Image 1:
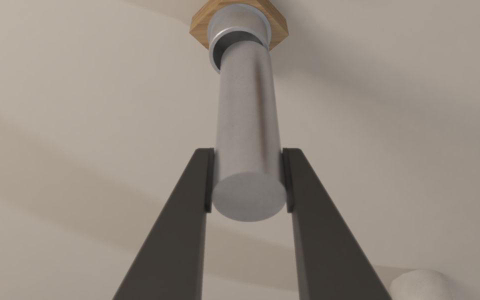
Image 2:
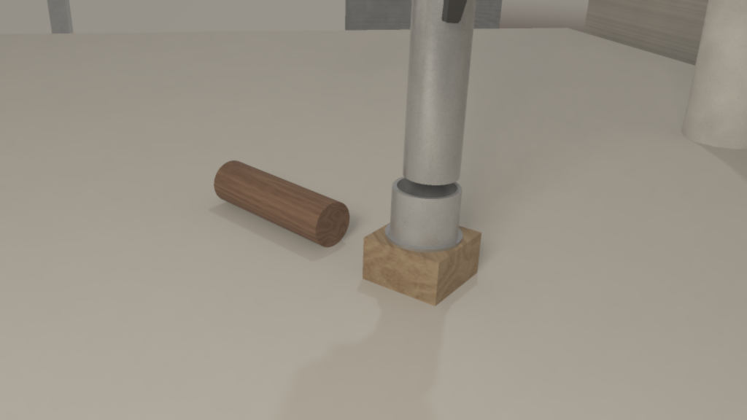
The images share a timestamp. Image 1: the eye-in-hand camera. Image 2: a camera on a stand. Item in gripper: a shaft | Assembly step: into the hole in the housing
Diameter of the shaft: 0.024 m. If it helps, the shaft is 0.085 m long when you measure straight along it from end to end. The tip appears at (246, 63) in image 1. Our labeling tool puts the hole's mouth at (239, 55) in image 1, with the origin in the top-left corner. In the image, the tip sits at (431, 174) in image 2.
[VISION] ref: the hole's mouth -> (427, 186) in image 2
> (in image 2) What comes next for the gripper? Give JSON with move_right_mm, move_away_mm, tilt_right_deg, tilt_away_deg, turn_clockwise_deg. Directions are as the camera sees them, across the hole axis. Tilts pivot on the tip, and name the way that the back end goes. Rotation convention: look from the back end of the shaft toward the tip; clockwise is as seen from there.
{"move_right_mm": -1.4, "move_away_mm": -3.9, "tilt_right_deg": 0, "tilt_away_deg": 0, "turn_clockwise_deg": 0}
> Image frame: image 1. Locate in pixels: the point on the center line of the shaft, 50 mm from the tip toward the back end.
(247, 130)
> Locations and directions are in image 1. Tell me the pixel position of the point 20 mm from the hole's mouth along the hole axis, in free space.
(239, 77)
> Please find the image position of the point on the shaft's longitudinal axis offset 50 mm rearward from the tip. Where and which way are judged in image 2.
(440, 53)
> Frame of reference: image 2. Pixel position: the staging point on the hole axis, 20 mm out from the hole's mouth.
(430, 139)
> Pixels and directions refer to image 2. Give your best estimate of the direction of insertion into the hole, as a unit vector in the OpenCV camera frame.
[-0.03, 0.92, 0.40]
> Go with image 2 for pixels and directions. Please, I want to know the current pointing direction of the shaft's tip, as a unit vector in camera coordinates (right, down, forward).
[-0.03, 0.92, 0.40]
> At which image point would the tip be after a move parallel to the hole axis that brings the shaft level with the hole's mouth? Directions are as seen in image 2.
(430, 183)
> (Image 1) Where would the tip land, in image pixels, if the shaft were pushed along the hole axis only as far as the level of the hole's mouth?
(246, 60)
